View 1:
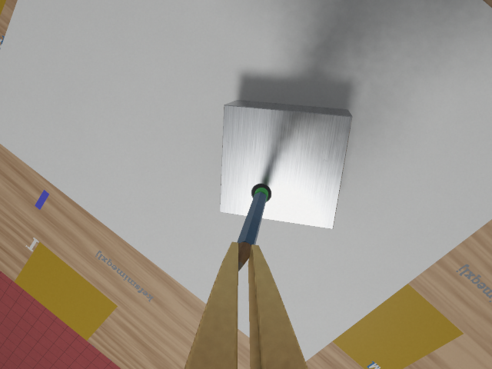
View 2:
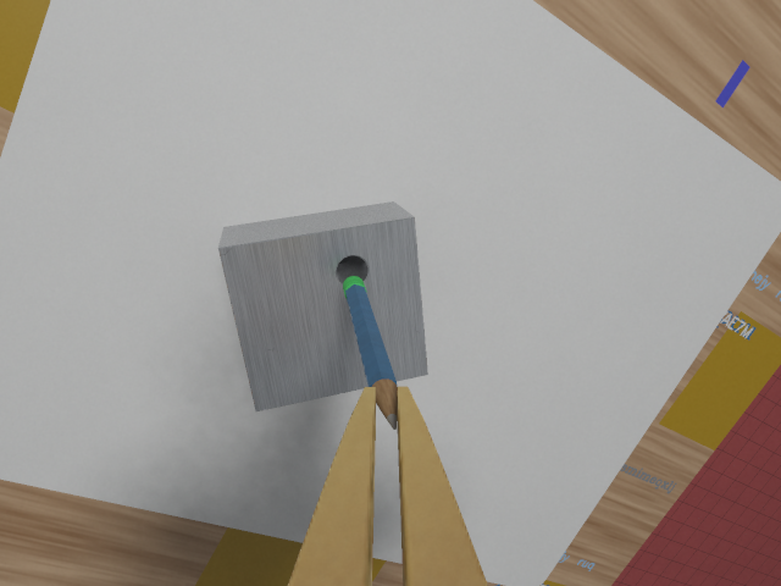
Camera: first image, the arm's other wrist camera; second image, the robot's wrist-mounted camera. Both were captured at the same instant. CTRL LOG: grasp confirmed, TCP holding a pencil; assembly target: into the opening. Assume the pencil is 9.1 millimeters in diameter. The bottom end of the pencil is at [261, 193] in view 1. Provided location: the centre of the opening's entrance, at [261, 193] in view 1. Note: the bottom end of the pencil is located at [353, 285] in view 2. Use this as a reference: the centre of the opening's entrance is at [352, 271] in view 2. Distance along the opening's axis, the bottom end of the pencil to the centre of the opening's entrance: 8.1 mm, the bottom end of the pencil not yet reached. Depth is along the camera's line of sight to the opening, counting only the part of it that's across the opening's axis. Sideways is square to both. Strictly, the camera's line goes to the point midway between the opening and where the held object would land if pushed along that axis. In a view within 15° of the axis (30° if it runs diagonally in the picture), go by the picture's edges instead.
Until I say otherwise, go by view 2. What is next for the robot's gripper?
Swing the pencil's tail end 4° right, pivoting on its leading end. Move the pencil 2.4 mm right and 2.6 mm toward the camera. Then guide it straight in.
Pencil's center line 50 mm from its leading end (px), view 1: [252, 222]
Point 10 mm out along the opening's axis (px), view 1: [258, 198]
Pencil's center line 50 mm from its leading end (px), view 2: [369, 340]
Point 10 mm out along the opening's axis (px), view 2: [356, 278]
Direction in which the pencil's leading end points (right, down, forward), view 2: [-0.17, -0.38, 0.91]
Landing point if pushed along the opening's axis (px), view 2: [350, 279]
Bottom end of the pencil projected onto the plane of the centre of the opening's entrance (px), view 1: [263, 189]
